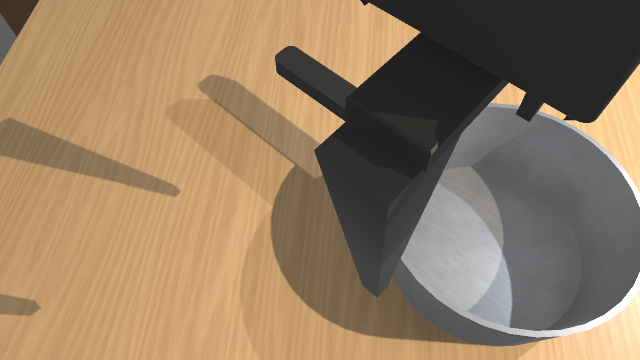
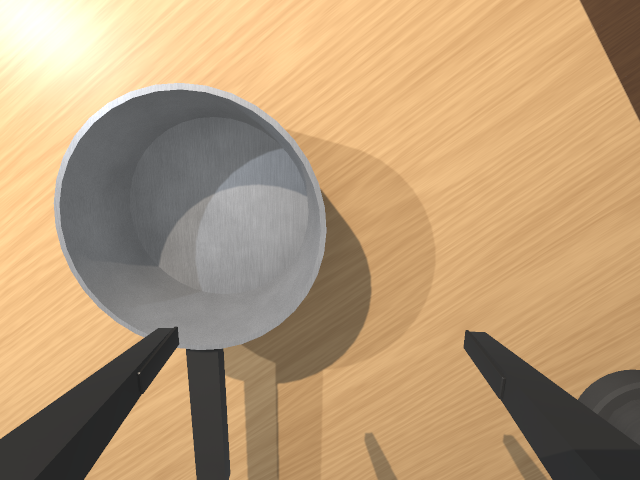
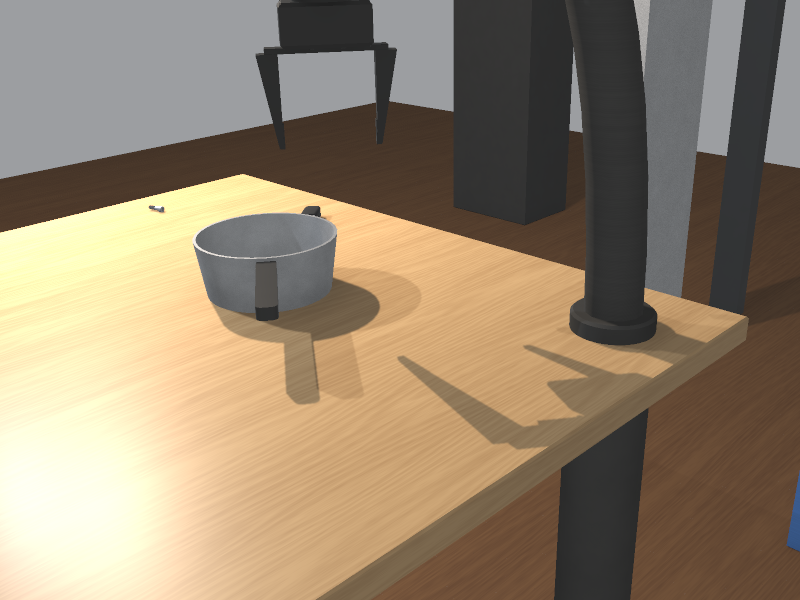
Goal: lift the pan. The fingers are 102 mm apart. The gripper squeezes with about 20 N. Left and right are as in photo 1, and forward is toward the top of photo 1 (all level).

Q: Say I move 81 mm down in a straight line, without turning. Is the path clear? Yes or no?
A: Yes
